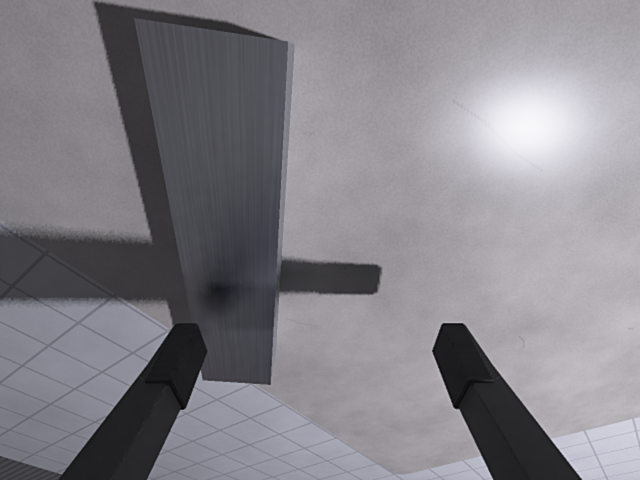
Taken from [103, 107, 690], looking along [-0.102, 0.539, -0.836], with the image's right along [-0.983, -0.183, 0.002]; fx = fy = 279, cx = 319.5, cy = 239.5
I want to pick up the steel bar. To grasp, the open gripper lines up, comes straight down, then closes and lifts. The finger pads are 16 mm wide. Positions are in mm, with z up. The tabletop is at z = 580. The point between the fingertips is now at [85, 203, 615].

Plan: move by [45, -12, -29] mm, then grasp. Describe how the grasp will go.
It's held firmly, and lifts cleanly.

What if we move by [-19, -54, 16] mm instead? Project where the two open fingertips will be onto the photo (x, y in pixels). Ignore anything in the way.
[247, 270] and [603, 270]
